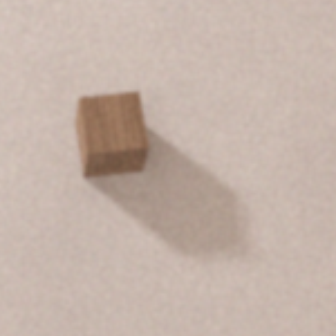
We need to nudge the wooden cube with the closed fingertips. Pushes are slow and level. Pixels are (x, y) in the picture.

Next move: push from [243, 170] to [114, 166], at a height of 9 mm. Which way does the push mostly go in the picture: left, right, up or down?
left

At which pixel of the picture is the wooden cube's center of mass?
[111, 134]

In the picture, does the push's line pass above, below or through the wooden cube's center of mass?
Below it

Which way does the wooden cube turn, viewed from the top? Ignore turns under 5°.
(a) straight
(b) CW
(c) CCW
b
